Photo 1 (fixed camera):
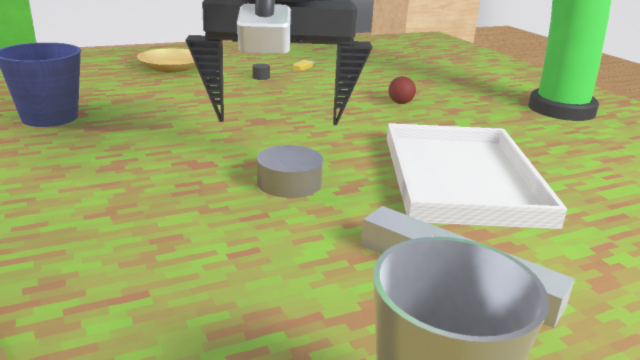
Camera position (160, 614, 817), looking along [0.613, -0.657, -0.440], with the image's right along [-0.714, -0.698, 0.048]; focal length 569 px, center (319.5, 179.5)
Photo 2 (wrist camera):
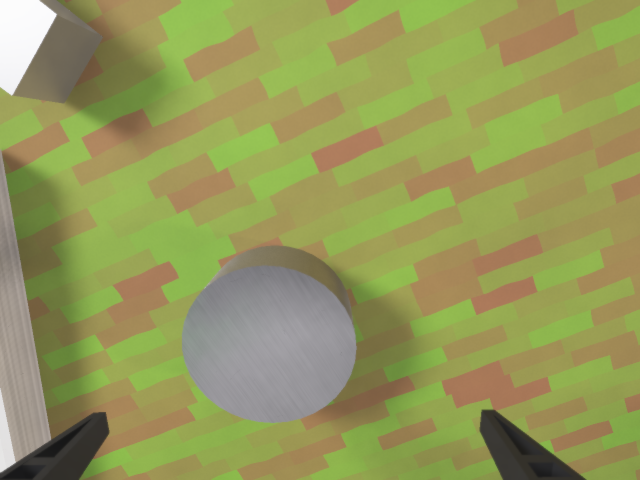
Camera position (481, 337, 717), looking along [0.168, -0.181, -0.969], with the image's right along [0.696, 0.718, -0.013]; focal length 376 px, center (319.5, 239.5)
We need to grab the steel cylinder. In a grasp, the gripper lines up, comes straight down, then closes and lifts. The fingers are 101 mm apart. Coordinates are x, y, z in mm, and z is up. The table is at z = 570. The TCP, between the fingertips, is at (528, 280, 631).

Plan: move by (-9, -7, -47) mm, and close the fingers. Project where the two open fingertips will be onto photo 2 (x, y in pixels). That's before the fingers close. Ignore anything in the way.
(145, 331) and (402, 328)

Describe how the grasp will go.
It's held firmly, and lifts cleanly.

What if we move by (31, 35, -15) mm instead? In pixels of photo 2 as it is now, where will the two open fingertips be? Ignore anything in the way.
(284, 381) and (615, 378)

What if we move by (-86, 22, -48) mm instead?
(28, 132) and (318, 126)

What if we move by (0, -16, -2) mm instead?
(76, 450) and (431, 448)

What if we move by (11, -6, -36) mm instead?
(174, 379) and (445, 377)
